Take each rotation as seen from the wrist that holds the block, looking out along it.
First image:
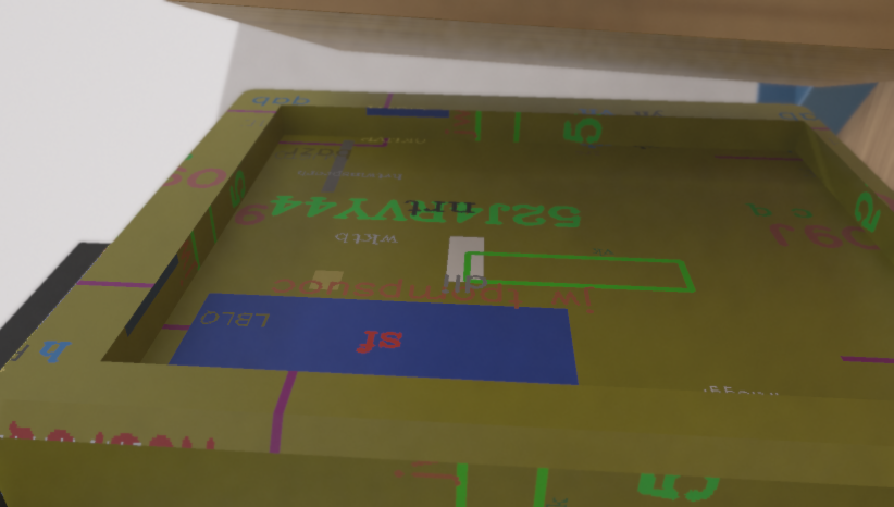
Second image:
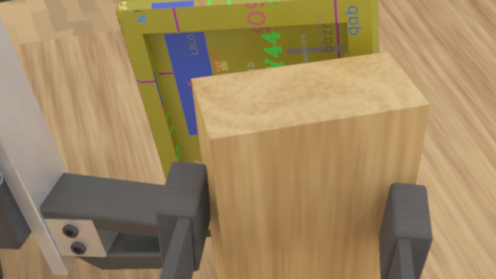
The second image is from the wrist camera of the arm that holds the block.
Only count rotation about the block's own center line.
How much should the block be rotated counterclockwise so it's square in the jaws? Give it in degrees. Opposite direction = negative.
-4
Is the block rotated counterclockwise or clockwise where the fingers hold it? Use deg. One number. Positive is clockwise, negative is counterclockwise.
-4
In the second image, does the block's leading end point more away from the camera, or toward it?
Away
